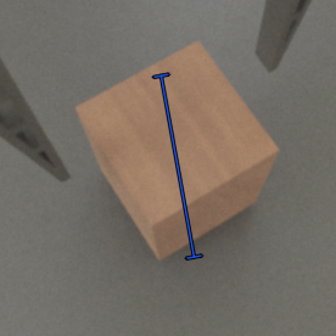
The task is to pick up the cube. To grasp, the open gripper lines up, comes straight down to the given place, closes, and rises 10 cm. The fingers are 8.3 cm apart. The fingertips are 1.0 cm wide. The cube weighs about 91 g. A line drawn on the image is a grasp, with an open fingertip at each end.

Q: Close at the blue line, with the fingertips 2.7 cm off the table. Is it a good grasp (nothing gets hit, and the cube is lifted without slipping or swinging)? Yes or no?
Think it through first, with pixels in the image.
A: Open fingertips: (161, 75) and (194, 257)
Way in: clear.
The fingers overlap it by 2.7 cm from their tips.
Width at the pads: 6.1 cm
Once gripped, the pads press on it about 20° from head-on.
Weight: about 91 g
Center of mass: (177, 161), 0.1 cm horizontally from the middle of where it's gripped
The pads can hold that.
Answer: Yes
